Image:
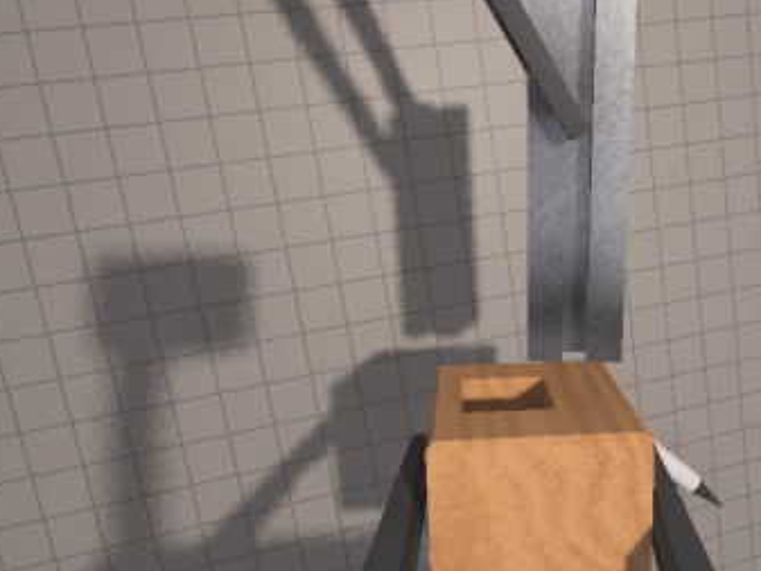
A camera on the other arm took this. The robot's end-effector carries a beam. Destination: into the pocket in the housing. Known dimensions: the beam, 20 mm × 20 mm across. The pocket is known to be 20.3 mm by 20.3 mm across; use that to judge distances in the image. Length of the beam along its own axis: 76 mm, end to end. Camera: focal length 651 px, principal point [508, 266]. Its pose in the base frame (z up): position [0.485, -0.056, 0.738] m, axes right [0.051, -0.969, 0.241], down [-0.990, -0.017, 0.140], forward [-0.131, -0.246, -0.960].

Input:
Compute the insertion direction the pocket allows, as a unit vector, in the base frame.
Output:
[-1.00, -0.08, -0.03]
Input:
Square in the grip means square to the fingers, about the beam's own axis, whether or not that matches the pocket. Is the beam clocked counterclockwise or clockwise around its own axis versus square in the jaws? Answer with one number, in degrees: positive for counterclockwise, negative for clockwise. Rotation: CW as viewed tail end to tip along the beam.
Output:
0
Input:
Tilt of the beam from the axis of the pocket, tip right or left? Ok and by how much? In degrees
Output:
Left, 1 degree
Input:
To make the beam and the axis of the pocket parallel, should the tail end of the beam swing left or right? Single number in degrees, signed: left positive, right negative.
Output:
1
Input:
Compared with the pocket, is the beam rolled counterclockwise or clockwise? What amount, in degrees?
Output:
Clockwise, 7 degrees
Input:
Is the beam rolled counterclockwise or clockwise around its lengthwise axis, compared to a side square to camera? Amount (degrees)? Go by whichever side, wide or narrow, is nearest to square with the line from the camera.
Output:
Counterclockwise, 3 degrees
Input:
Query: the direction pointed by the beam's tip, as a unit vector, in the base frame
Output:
[-0.99, -0.08, -0.11]
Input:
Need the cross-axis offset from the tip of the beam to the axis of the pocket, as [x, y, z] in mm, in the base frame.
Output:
[-1.0, 14.8, -3.9]
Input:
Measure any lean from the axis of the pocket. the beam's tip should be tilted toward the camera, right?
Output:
yes
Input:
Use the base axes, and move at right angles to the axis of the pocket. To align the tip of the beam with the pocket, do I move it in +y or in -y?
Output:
+y
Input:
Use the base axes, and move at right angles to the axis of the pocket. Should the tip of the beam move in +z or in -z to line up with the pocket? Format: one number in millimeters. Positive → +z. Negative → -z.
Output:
-3.9
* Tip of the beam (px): [572, 344]
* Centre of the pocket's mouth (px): [505, 393]
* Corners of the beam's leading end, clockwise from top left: [529, 328], [612, 329], [621, 362], [527, 361]
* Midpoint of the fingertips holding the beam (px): [576, 137]
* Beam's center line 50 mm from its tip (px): [576, 119]
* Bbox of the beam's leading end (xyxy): [527, 328, 621, 362]
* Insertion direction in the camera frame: [0.02, 0.98, 0.18]
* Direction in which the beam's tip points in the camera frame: [0.01, 0.97, 0.25]
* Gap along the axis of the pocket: 11.5 mm
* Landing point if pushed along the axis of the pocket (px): [572, 392]
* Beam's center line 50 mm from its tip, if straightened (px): [572, 119]
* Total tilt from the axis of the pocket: 4 degrees
